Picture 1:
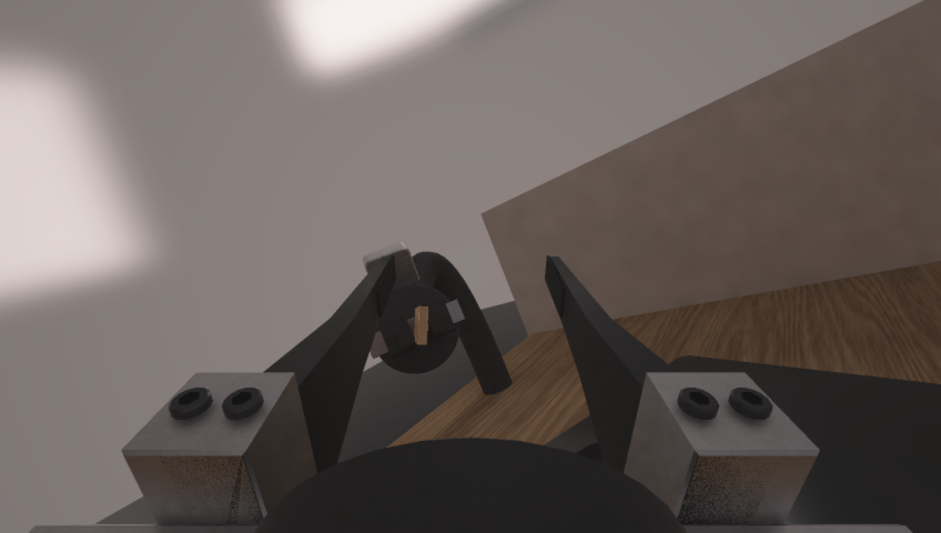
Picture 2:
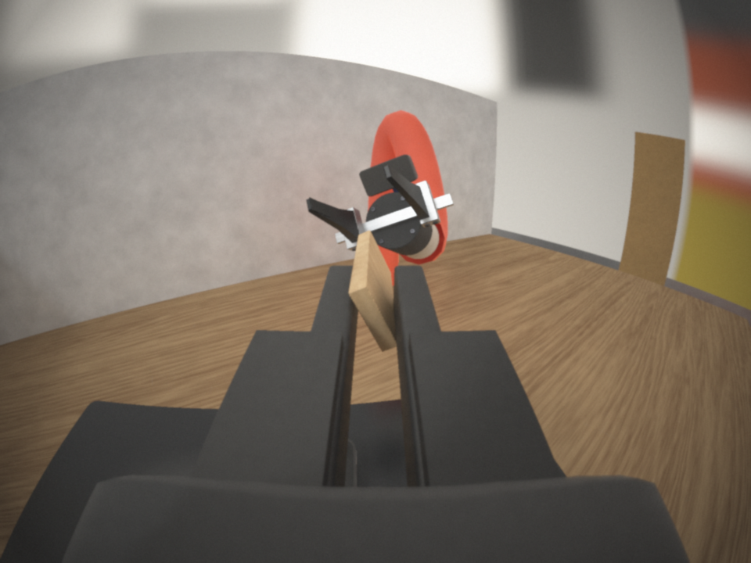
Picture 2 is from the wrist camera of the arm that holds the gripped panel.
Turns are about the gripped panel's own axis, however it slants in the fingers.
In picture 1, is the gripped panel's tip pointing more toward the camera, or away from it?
toward

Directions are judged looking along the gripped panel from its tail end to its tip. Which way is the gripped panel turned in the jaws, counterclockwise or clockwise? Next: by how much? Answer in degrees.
25 deg counterclockwise
